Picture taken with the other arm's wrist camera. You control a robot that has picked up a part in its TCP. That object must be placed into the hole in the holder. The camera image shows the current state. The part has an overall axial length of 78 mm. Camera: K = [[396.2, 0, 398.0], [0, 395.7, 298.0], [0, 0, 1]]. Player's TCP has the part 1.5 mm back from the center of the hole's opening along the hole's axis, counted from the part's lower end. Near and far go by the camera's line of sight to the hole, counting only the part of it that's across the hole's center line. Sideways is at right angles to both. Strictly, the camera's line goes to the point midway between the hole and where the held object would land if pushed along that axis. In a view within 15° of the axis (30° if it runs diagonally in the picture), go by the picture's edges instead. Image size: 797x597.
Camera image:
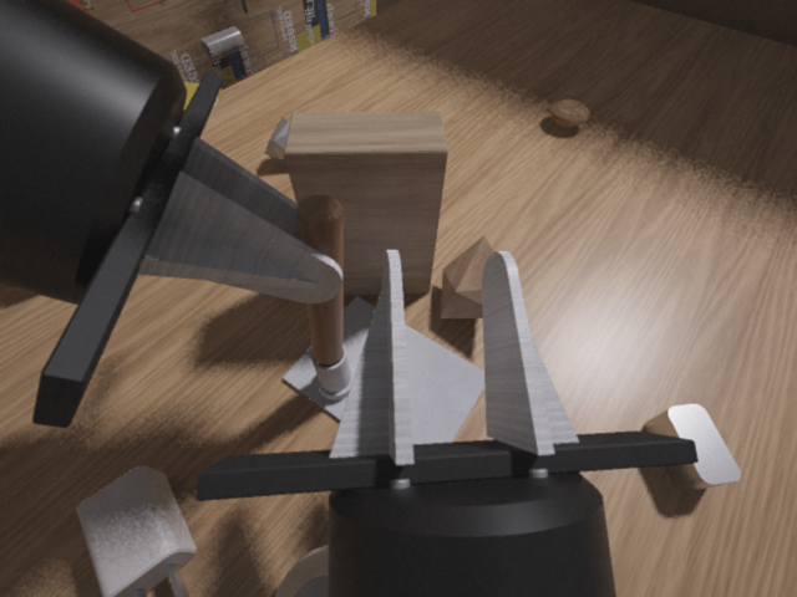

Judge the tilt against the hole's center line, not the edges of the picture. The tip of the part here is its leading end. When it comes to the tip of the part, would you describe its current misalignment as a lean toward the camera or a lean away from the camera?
Toward
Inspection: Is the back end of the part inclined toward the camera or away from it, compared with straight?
The back end is inclined 4° away from the camera.
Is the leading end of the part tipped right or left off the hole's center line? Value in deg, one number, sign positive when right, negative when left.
-7
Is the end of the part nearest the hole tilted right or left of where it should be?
left
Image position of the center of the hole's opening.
(328, 353)
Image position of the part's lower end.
(327, 351)
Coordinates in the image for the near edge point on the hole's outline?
(332, 366)
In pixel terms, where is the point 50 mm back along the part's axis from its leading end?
(323, 273)
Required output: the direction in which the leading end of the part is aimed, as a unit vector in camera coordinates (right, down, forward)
[-0.10, 0.65, 0.75]
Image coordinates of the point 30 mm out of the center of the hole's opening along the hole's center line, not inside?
(317, 318)
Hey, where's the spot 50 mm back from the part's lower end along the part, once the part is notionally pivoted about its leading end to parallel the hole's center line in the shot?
(307, 286)
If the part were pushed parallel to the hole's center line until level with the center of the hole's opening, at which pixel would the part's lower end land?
(328, 353)
